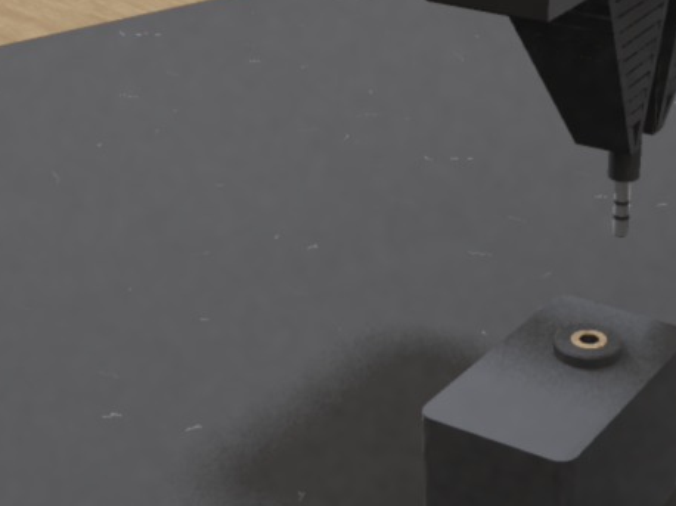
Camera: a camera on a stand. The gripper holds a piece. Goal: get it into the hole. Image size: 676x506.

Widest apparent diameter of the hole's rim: 21 px
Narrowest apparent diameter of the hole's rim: 10 px
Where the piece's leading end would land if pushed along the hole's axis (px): (618, 270)
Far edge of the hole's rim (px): (589, 334)
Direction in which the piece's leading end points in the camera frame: [-0.06, 0.87, 0.49]

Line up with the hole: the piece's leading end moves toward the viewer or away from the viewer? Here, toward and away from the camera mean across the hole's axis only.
Toward
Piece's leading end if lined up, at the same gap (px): (590, 301)
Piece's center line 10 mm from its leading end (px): (622, 193)
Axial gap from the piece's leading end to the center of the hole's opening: 9 mm
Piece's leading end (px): (620, 234)
